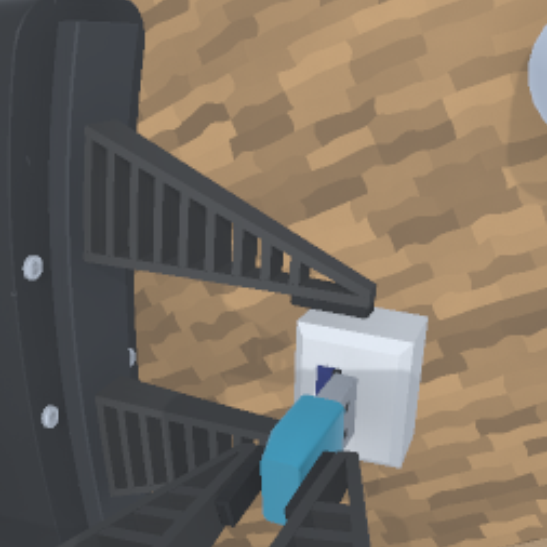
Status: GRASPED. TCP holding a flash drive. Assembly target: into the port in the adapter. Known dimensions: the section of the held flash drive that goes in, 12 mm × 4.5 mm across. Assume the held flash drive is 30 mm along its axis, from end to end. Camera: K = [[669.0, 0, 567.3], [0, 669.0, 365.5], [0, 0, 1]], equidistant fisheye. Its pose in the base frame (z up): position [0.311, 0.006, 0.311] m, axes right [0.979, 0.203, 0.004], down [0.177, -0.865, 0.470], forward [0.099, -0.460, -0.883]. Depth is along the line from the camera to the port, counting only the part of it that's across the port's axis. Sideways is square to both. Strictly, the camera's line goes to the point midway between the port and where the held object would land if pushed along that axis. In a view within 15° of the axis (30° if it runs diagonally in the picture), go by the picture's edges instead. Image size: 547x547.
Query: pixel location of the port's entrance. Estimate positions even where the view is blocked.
[327, 397]
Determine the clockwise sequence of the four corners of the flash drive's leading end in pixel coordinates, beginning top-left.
[335, 372], [358, 377], [354, 433], [332, 428]
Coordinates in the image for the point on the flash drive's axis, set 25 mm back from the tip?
[292, 476]
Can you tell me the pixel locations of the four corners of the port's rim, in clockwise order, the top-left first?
[317, 364], [342, 369], [338, 428], [314, 423]
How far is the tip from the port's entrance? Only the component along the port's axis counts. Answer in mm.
0.3 mm
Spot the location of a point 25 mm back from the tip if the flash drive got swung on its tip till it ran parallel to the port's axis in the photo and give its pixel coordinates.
[300, 476]
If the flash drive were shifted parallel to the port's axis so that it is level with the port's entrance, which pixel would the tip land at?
[345, 402]
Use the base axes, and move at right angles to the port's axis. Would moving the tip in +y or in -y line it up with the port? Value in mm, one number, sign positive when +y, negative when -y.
+0.5
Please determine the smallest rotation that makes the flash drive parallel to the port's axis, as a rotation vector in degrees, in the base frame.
[-1, 3, 0]
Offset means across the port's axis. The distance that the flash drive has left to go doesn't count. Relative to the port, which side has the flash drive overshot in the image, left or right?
Right
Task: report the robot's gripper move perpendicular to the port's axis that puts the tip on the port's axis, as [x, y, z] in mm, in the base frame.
[-3.5, 0.5, -0.1]
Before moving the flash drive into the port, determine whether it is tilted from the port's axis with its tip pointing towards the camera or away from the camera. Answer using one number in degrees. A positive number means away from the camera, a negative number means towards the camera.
-2
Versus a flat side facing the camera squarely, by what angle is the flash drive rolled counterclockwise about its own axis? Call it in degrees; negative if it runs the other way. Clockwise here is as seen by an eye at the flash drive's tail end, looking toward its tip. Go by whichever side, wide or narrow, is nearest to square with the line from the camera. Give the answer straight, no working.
+29
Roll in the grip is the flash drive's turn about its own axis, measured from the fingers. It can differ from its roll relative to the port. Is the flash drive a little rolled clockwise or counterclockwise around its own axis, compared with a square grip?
clockwise
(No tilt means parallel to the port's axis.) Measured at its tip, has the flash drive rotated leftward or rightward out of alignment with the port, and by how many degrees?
Rightward, 2°
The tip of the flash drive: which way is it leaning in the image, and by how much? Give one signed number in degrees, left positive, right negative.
-2°
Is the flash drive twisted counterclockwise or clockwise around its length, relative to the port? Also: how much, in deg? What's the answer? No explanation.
0 degrees
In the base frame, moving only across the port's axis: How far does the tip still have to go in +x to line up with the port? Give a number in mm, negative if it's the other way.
-3.5
